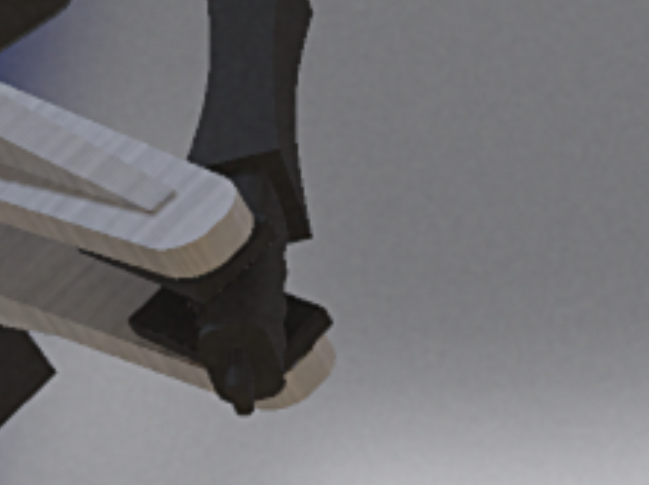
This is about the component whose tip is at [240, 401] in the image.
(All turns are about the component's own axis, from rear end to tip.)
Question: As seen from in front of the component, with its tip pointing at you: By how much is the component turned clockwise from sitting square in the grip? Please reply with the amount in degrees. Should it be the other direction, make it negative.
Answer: +9

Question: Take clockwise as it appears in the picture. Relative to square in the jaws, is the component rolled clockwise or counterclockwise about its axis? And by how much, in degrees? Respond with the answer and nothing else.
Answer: Clockwise, 9 deg

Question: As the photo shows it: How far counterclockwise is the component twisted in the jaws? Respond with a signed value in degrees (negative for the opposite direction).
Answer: -9
